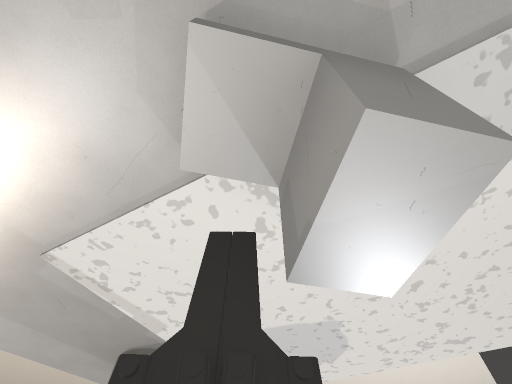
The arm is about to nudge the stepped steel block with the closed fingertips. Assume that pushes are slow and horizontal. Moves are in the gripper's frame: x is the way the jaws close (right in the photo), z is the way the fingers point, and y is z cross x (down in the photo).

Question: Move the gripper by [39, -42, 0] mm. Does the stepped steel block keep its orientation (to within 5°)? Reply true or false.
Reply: false

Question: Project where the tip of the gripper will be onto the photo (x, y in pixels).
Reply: [356, 156]
